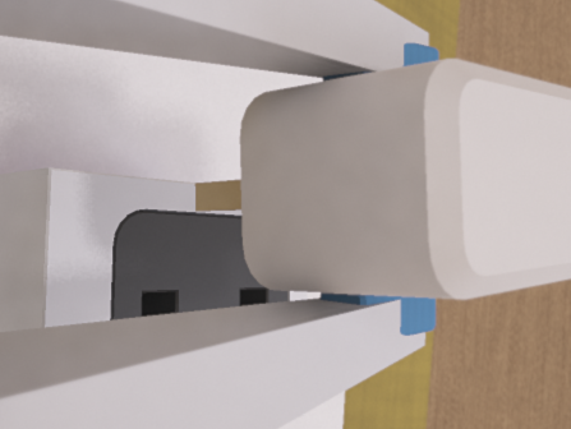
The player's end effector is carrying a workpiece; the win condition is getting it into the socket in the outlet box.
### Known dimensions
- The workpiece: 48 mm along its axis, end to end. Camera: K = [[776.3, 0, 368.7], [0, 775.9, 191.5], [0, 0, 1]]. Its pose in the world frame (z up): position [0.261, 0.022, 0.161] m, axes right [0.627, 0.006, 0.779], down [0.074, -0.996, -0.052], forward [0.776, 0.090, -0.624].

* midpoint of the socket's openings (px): [210, 303]
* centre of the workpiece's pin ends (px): [265, 197]
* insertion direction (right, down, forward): [-0.78, 0.05, 0.62]
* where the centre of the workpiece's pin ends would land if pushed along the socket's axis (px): [166, 203]
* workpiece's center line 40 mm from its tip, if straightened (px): [491, 181]

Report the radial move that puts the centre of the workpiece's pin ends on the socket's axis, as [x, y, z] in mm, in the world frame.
[10.3, -17.8, 0.0]

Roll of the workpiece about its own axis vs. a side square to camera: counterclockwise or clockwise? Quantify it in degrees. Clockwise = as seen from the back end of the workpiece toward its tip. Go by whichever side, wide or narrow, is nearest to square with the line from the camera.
clockwise, 2°

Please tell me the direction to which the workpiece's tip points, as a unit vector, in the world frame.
[0.00, 0.01, -1.00]

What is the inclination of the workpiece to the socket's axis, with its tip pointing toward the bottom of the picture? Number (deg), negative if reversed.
0

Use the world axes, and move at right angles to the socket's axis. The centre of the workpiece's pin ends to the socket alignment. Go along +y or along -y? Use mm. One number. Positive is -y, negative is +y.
+17.8

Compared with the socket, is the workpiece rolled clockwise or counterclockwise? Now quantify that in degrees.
counterclockwise, 4°

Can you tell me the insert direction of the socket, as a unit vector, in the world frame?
[0.00, 0.00, -1.00]

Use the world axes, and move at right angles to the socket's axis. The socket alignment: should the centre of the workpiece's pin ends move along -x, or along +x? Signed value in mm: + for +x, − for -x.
+10.3

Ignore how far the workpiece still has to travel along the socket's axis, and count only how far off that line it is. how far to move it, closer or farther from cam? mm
farther, 10.1 mm
